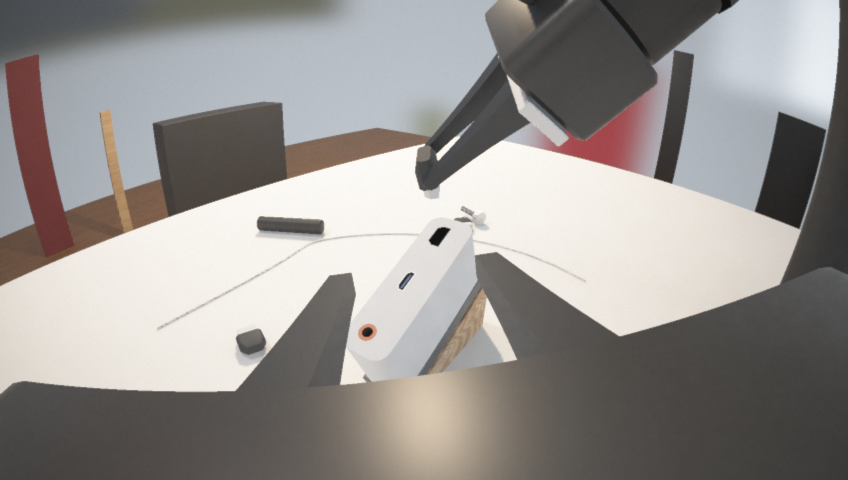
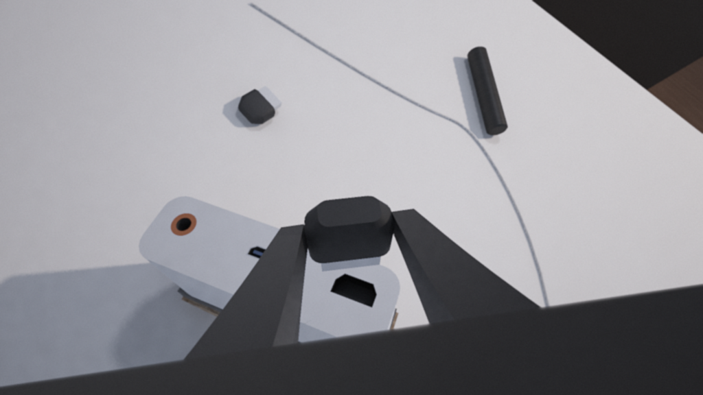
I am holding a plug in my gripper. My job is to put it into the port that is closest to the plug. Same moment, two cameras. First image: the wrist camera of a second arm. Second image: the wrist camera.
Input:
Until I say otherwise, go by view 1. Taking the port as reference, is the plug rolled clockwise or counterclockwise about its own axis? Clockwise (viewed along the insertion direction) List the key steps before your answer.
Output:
Across its tip, its midline runs from (425, 191) to (439, 189)
Matched to the port, that would run from (426, 188) to (438, 191)
So it's rolled about 29° counterclockwise
=> Counterclockwise

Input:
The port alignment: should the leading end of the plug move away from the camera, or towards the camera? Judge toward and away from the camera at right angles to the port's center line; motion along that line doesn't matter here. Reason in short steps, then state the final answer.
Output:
View 1: tip at (432, 190), port at (438, 235)
View 2: tip at (349, 255), port at (355, 288)
Let g be the gap along the axis, d the offset away from view 1's camera, and s the offset to the right in view 1
s ≈ 2.2 mm
In view 1 it looks 27.0 mm out along the axis: 0.71 g + 0.71 d = 27.0
In view 2 it looks -1.4 mm across the axis (right is positive): 0.96 d + 0.27 s = -1.4
Solving: g = 40.1 mm, d = -2.1 mm
=> Away
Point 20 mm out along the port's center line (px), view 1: (434, 213)
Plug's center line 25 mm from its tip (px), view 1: (423, 155)
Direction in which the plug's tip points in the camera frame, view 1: [0.22, 0.69, 0.69]
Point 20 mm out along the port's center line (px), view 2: (354, 270)
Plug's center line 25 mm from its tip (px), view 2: (349, 213)
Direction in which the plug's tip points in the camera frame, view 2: [0.00, 0.55, 0.84]
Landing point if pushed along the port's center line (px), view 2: (351, 295)
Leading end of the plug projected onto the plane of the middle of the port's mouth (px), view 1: (442, 237)

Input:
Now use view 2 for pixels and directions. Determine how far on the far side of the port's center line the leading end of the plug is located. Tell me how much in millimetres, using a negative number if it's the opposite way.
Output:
-2.7

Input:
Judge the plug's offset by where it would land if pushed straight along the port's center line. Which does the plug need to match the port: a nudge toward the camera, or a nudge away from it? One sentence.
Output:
It needs a nudge away from the camera.
